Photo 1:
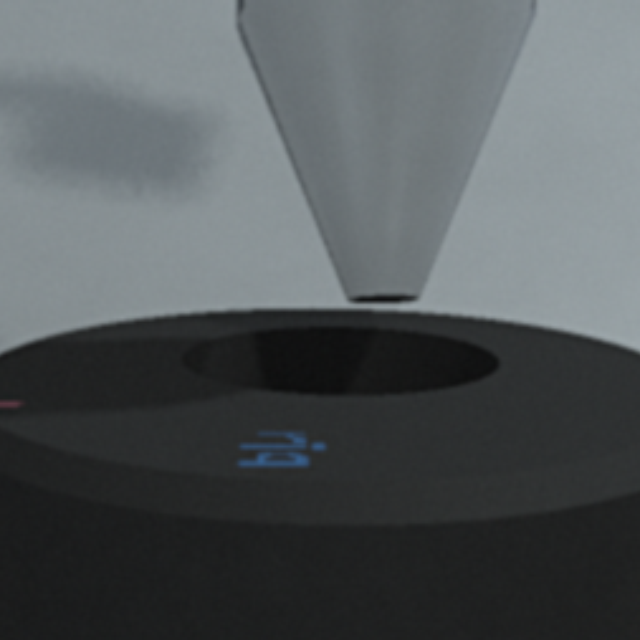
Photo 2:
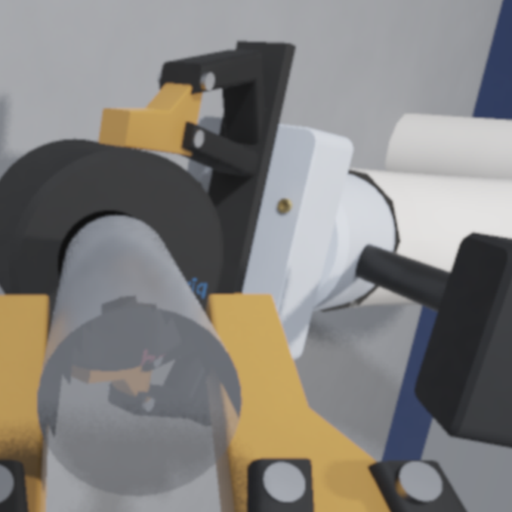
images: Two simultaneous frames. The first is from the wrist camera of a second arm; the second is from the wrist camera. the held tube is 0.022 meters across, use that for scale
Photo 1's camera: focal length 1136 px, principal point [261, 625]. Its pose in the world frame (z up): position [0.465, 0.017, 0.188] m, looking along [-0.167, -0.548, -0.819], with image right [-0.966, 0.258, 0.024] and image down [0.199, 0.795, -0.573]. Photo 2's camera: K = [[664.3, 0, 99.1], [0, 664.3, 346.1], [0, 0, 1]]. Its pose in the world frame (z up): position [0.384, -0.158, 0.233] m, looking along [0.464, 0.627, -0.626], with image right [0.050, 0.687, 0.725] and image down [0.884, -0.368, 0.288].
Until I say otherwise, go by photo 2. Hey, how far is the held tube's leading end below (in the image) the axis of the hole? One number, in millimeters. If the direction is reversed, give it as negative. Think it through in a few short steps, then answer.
Tip at [113, 251], hole at [106, 261]
Gap along the axis ≈ 4.4 mm
Pushed straight in, it lands at [108, 247]
Its miss has a component of 13.2 px toward the top of the picture
Scale that way ≈ 4.06 px/mm
Offset = 13.2 / 4.06 = 3.3 mm
=> -3.3

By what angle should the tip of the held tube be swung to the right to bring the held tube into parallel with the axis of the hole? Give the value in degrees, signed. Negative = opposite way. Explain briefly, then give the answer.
Tip at [113, 251]
50 mm back along its center line: [122, 307]
If it were straight, that would be at [206, 312]
The difference has a component of 79.5 px to the left
At about 5.59 px/mm, that's 79.5 / 5.59 = 14.2 mm
Its rear end leans asin(14.2 / 50) = 16° that way, so its tip points to the right
=> -16

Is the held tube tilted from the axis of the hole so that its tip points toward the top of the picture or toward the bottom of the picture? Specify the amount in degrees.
down, 2°

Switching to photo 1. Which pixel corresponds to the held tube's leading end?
[383, 299]

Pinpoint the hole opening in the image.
[339, 357]

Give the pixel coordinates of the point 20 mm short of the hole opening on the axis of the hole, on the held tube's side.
[347, 73]

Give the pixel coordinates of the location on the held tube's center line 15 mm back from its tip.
[384, 92]

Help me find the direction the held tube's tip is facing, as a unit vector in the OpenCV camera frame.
[0.01, 0.99, 0.15]

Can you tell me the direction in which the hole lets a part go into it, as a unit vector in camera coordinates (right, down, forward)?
[0.00, 0.90, 0.43]

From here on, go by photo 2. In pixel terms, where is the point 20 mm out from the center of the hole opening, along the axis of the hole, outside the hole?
[134, 281]

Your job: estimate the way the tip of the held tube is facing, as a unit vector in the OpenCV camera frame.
[-0.01, -0.32, 0.95]

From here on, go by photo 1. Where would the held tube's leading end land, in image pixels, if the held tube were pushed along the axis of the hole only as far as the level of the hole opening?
[380, 356]

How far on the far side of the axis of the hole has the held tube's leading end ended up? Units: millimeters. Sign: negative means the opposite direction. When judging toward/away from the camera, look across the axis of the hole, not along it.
0.5
